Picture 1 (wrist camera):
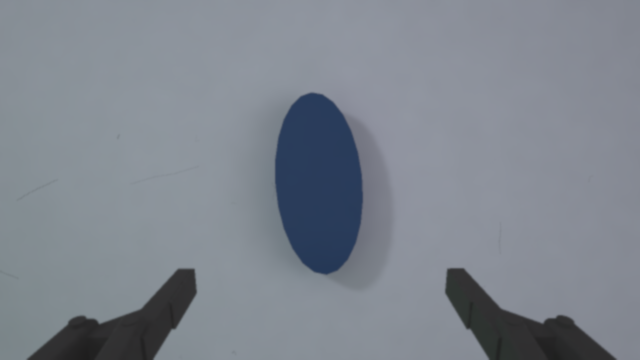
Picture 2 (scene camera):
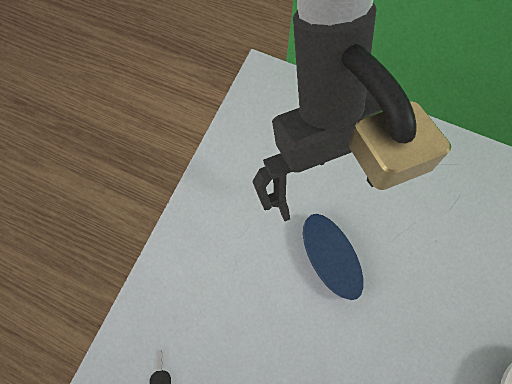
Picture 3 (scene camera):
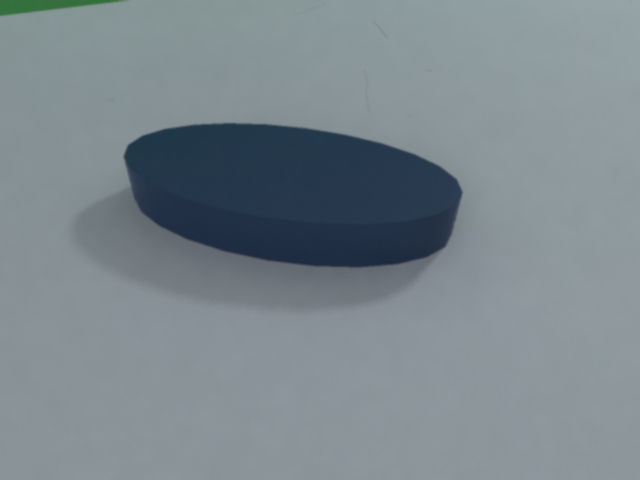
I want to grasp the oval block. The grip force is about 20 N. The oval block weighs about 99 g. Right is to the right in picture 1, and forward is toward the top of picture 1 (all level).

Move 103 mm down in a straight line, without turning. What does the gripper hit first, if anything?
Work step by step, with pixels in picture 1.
Path of the gripper's tip: (320, 280) to (320, 268)
Height above the table: 116 mm to 13 mm
Nothing is in the way.
Answer: Nothing
